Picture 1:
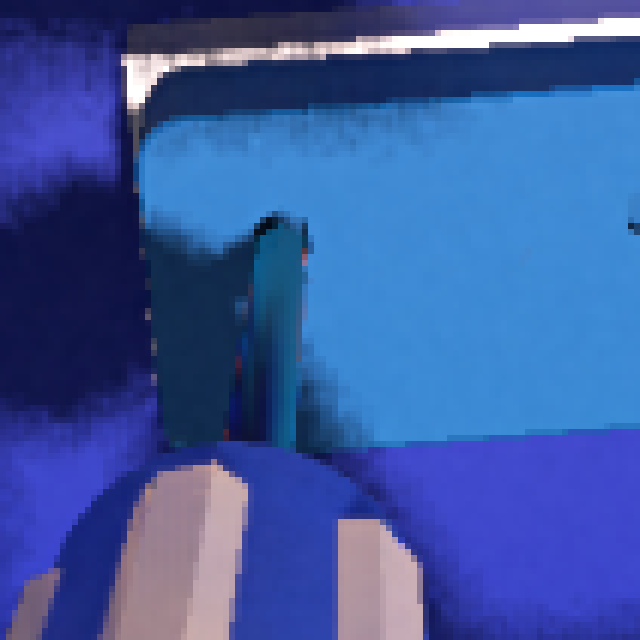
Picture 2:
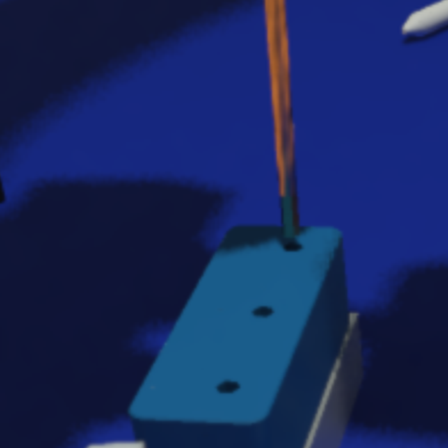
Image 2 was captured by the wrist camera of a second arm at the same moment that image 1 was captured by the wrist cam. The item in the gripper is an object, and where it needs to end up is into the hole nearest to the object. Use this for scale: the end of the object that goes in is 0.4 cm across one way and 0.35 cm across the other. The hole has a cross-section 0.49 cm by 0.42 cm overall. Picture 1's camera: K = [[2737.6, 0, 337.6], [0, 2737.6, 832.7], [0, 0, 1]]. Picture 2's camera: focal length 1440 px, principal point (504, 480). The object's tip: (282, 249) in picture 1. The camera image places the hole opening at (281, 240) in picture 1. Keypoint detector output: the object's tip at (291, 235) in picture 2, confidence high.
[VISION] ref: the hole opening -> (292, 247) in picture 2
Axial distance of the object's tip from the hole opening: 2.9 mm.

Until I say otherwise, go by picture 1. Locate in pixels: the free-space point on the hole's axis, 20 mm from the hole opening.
(289, 304)

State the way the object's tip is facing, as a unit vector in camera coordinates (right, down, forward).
[0.01, -0.40, 0.92]

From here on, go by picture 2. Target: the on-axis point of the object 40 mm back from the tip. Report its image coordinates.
(278, 55)

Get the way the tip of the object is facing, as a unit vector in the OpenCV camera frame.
[-0.02, 0.83, 0.56]

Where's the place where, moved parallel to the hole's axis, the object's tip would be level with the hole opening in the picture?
(292, 247)

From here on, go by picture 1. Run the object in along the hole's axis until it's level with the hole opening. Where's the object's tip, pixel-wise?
(281, 240)

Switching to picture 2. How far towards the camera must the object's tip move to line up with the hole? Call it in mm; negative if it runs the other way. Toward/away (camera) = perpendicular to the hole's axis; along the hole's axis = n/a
+0.1

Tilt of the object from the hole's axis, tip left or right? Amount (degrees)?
Left, 2°

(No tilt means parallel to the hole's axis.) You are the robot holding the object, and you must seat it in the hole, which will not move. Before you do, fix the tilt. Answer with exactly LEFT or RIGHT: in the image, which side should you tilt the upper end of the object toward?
LEFT

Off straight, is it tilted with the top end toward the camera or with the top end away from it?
Top away

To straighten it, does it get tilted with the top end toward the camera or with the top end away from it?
Top toward

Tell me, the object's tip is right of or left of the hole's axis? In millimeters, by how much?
0.0 mm
